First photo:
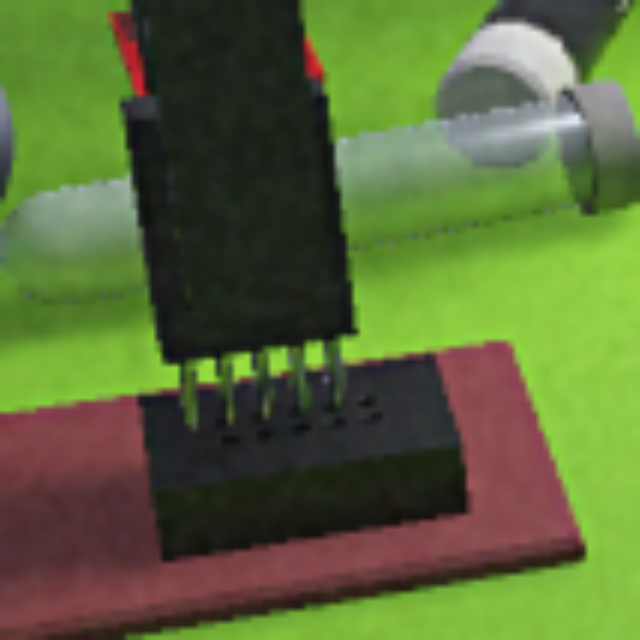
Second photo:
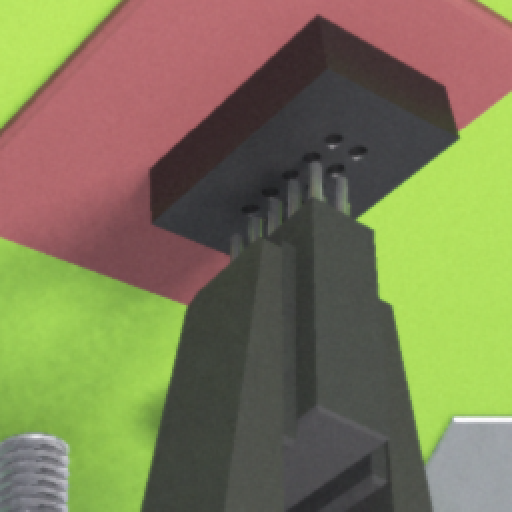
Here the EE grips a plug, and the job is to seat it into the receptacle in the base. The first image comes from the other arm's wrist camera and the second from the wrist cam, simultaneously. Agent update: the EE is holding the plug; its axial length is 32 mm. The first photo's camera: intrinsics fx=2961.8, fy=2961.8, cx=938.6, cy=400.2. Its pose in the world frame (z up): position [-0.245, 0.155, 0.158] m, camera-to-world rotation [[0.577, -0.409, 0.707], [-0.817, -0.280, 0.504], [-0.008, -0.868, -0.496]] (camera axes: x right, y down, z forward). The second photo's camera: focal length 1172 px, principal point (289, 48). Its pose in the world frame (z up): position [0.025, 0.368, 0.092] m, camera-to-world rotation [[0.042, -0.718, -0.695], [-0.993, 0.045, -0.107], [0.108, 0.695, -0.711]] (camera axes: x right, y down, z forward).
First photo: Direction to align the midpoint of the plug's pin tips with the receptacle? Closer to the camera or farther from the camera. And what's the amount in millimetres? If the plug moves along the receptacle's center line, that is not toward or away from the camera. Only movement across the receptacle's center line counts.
0.0 mm

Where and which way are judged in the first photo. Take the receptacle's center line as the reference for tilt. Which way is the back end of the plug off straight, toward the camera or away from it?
Away from the camera, by 8°.

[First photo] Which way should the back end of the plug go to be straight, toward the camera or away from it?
Toward the camera, by 8°.

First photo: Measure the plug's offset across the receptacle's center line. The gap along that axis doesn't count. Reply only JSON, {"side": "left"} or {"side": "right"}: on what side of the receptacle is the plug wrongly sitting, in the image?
{"side": "left"}

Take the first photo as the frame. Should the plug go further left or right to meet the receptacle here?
right

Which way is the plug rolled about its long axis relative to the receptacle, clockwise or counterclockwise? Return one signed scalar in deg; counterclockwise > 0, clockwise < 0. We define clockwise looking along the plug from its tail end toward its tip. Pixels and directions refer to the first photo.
+3
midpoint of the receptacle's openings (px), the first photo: (298, 419)
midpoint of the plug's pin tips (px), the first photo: (266, 406)
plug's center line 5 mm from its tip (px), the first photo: (259, 358)
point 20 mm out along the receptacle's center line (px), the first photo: (273, 238)
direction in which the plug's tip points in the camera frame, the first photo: [0.05, 0.93, 0.37]
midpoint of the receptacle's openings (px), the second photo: (303, 182)
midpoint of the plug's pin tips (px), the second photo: (287, 210)
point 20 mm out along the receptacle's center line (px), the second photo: (327, 342)
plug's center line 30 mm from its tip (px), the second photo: (287, 456)
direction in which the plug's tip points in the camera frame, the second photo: [0.00, -0.63, 0.78]
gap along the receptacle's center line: 2.0 mm
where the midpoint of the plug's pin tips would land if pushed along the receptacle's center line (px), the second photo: (285, 196)
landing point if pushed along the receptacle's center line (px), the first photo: (268, 423)

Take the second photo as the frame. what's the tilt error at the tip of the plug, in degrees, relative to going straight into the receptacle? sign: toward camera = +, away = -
-6°

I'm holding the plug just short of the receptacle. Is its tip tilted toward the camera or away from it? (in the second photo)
Away from the camera.
